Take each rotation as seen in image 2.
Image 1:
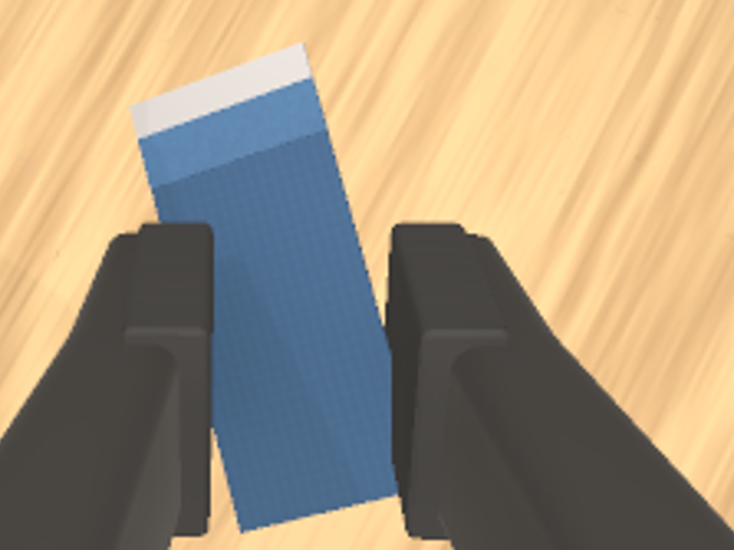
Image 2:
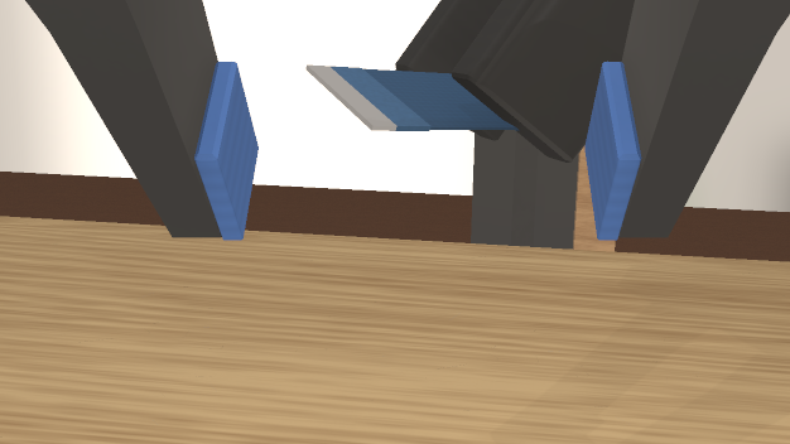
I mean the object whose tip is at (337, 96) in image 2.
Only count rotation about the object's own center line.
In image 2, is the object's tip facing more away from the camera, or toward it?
Toward

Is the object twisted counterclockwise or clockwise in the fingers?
Clockwise

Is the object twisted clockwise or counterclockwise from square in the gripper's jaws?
Clockwise
